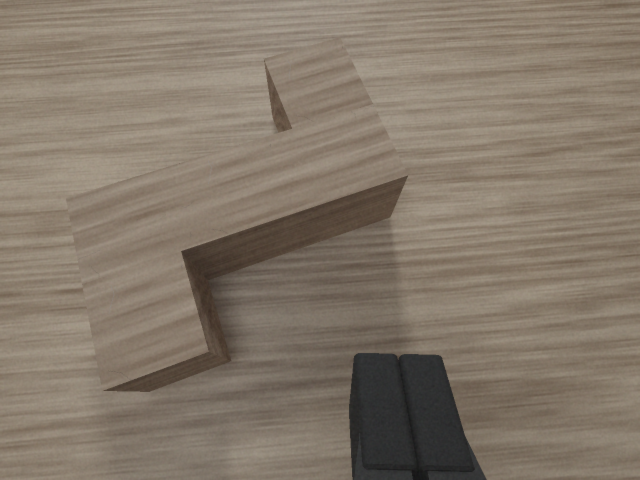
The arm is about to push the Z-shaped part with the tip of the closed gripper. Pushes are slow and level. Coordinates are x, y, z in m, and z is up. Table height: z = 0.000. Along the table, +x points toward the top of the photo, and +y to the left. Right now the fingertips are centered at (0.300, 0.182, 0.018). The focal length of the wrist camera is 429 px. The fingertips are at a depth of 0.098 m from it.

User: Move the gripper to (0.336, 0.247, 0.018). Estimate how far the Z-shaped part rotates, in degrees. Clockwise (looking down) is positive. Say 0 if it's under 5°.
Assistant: 35

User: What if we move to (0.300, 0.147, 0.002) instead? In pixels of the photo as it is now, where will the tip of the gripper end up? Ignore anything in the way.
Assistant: (516, 385)

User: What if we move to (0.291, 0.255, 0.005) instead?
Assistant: (94, 423)

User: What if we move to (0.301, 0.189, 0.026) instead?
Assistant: (366, 376)
